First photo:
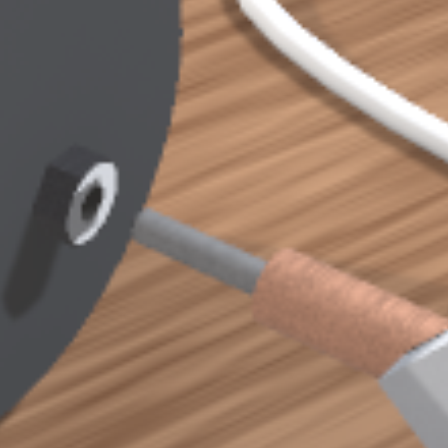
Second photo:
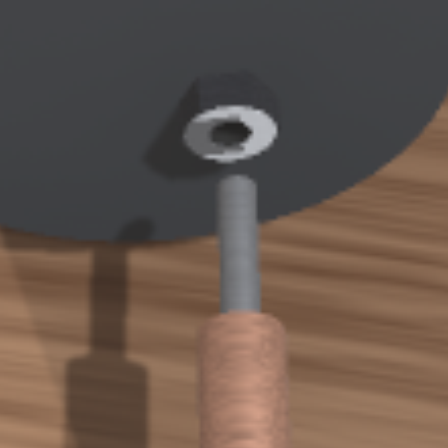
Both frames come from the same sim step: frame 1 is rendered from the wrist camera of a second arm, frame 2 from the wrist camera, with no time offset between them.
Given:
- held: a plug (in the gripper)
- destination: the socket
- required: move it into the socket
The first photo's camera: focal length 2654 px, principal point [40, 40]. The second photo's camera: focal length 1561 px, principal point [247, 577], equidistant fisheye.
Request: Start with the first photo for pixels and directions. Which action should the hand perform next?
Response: Swing the plug's rear end 3 degrees away from the camera, pivoting on its leading end. Then push it straight in.
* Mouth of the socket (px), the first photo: [92, 202]
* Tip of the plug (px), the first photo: [138, 223]
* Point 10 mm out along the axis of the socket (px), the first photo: [167, 235]
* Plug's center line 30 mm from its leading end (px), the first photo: [369, 329]
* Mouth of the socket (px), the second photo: [230, 133]
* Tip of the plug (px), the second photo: [236, 182]
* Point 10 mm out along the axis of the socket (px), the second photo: [238, 212]
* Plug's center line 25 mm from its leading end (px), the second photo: [243, 397]
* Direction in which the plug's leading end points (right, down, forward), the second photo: [-0.03, -0.94, 0.35]
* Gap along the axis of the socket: 6.2 mm
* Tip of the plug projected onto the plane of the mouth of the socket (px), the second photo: [231, 134]
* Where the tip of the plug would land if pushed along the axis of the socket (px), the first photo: [92, 203]
